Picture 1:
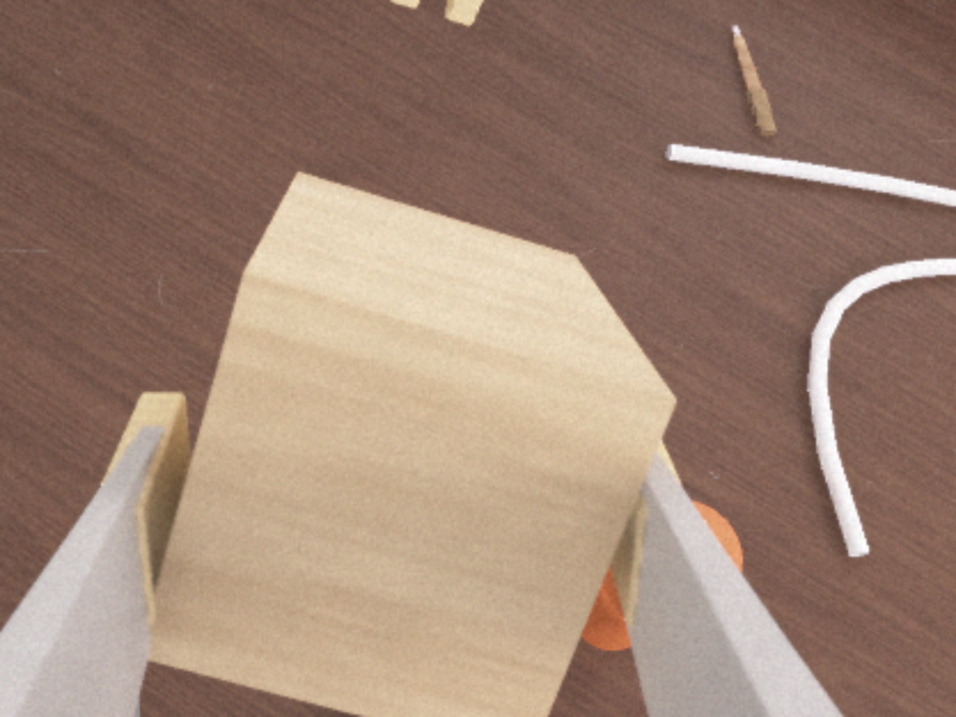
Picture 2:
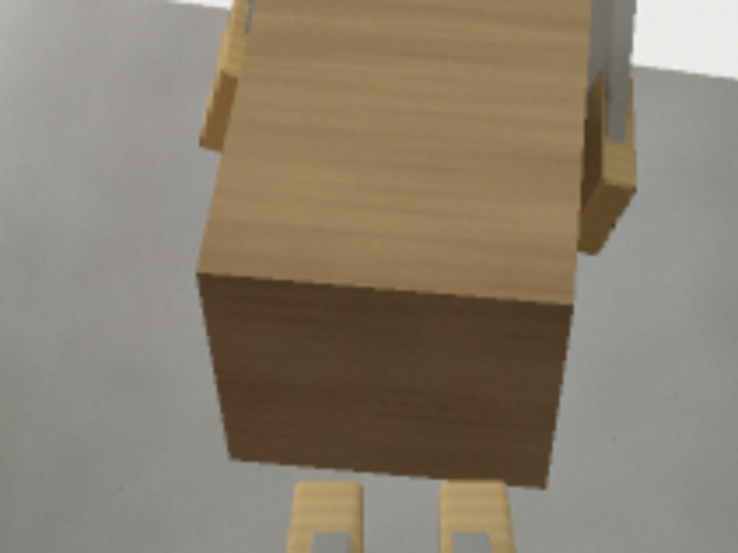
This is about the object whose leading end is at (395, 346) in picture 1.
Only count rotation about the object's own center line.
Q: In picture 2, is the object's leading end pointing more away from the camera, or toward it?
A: toward
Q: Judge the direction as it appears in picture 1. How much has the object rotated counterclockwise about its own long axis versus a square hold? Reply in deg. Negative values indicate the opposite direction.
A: -17.1
